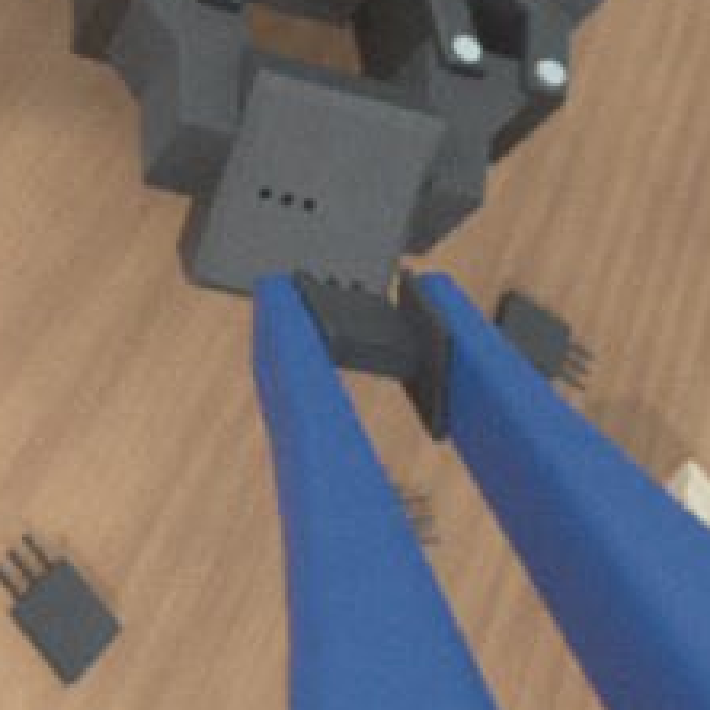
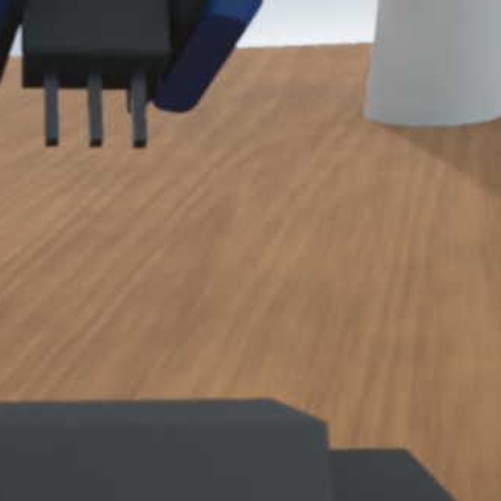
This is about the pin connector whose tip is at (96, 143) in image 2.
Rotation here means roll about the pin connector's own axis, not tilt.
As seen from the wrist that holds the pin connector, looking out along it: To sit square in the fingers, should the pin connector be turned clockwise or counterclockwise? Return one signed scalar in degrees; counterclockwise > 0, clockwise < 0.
13
